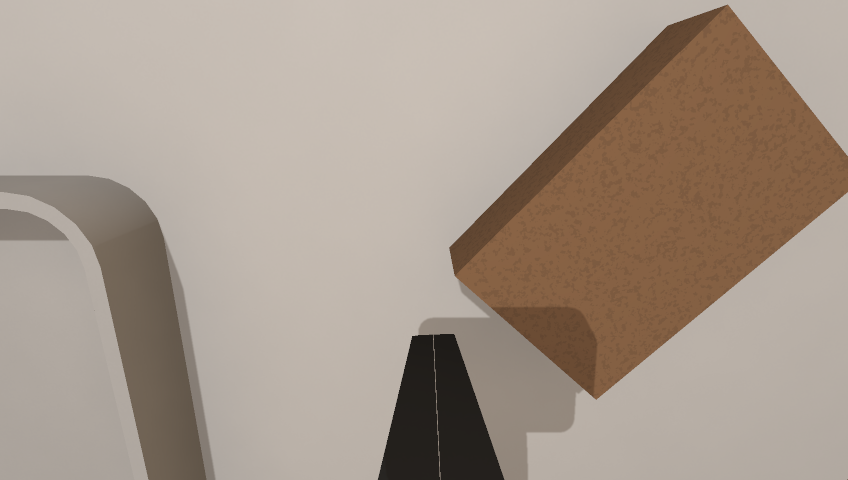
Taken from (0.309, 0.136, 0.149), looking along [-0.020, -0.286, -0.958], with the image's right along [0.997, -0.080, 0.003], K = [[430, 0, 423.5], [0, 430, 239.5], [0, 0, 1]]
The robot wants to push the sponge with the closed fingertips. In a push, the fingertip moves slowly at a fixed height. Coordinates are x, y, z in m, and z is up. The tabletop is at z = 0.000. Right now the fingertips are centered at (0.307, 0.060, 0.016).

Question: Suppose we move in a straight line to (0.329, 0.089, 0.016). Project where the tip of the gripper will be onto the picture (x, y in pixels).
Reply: (494, 255)

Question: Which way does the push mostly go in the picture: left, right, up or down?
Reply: up

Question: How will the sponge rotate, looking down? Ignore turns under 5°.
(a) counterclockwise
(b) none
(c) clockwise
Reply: c

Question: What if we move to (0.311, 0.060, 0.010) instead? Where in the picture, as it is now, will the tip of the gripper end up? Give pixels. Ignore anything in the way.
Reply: (445, 329)

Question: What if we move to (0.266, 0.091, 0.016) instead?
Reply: (303, 266)
